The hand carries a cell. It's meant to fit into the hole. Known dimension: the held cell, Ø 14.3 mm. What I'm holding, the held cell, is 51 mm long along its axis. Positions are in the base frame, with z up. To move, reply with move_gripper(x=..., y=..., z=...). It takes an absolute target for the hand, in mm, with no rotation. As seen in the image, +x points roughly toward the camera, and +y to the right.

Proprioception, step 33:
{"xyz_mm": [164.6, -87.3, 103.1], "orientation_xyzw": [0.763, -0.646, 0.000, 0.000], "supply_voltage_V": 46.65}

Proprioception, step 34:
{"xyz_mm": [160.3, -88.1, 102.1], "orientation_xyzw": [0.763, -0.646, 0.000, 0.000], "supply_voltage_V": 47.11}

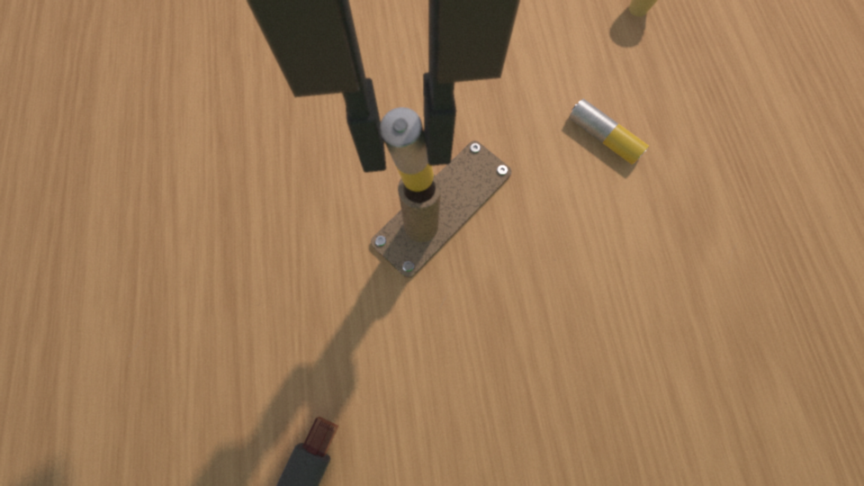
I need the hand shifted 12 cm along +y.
move_gripper(x=160.3, y=31.9, z=102.1)
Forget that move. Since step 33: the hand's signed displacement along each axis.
[-4.3, -0.8, -1.0]
